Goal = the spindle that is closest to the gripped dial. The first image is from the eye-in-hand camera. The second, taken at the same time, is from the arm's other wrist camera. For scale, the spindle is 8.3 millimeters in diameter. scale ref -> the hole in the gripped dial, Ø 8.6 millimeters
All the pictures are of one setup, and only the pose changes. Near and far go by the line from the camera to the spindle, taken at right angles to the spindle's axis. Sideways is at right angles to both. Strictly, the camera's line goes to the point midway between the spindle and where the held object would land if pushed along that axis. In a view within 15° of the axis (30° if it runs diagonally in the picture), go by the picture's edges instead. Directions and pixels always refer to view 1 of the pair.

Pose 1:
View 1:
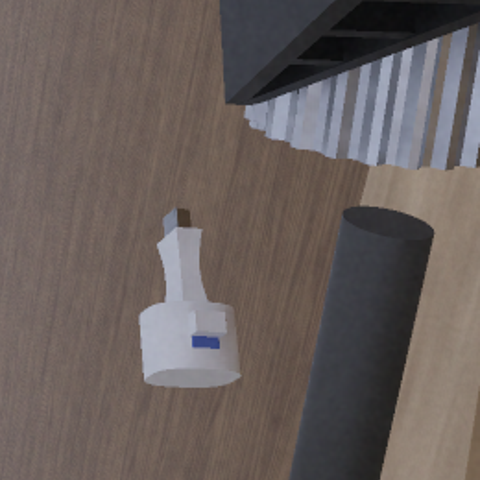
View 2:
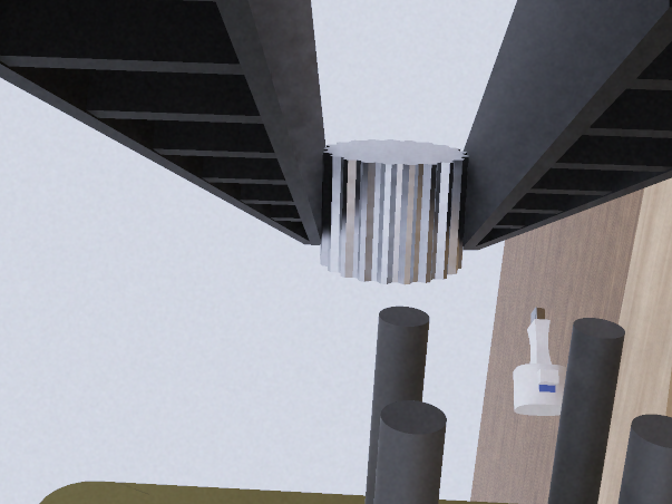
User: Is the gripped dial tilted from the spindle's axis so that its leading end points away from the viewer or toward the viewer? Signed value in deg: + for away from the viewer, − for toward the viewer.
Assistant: -0.8
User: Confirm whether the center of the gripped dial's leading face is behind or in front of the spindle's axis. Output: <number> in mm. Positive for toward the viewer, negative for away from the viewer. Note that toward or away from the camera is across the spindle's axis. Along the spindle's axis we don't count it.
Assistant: -0.2
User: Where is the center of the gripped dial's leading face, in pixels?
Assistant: [368, 131]
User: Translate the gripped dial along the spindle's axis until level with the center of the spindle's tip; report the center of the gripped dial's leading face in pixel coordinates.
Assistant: [352, 213]

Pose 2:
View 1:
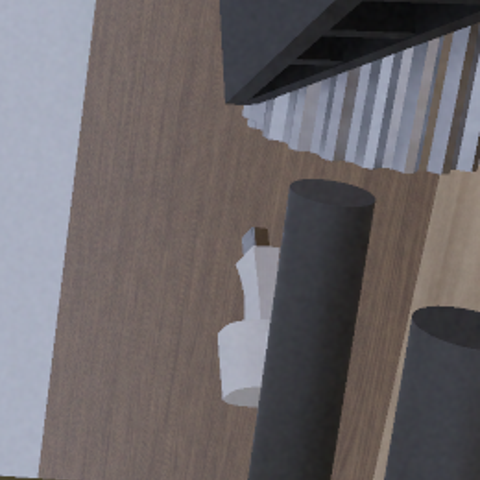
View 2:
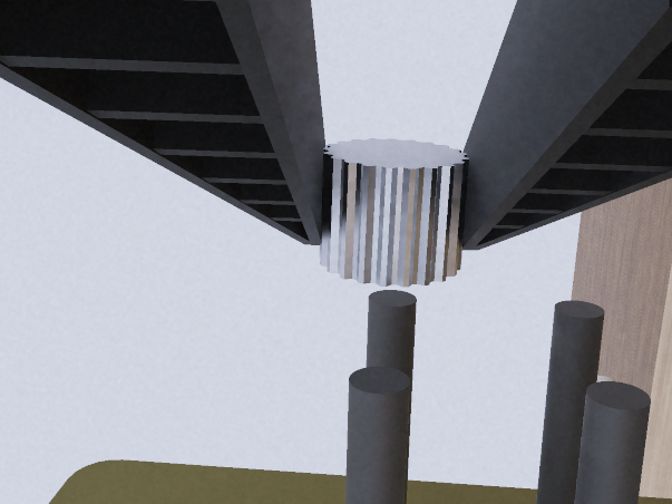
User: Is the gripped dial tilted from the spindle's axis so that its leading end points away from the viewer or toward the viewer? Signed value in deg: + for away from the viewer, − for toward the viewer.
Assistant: 0.9
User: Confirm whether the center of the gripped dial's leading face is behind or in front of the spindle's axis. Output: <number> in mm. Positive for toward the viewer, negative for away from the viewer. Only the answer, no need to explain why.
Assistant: 6.6
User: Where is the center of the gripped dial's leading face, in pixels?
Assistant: [366, 132]
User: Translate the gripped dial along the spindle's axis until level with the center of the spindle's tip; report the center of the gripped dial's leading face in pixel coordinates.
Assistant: [352, 216]

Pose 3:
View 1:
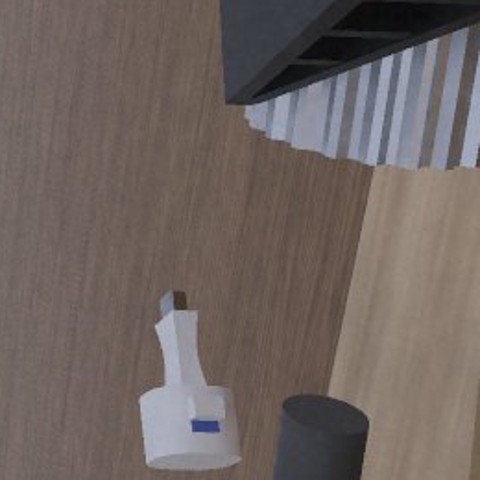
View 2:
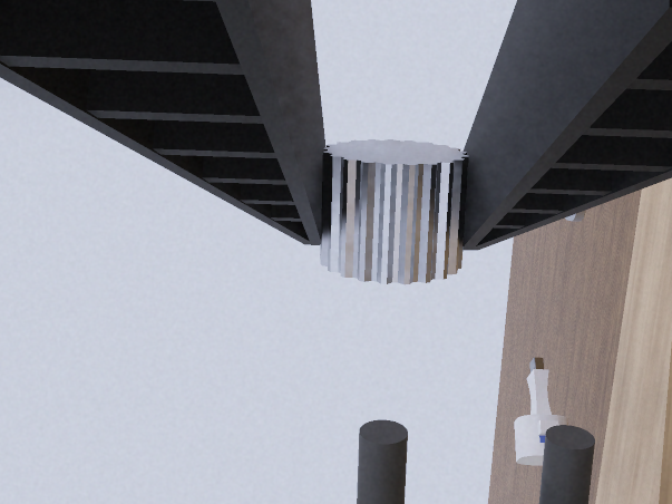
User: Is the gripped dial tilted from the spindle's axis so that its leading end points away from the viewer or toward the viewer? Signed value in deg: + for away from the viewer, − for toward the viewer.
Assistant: 0.0
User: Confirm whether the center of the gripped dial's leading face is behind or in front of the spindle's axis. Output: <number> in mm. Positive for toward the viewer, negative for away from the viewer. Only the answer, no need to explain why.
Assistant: 0.0
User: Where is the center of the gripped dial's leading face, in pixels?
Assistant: [368, 131]
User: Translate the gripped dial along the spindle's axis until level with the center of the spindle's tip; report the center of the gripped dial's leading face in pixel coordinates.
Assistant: [325, 413]
